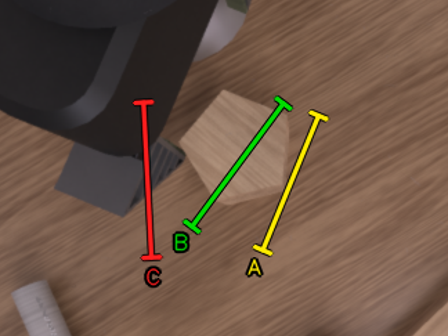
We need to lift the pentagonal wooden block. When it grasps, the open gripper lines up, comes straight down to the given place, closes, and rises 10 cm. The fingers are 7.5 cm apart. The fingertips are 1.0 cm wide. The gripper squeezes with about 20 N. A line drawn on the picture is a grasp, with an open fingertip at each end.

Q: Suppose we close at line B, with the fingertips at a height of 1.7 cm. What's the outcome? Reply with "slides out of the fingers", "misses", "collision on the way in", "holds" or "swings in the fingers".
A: holds
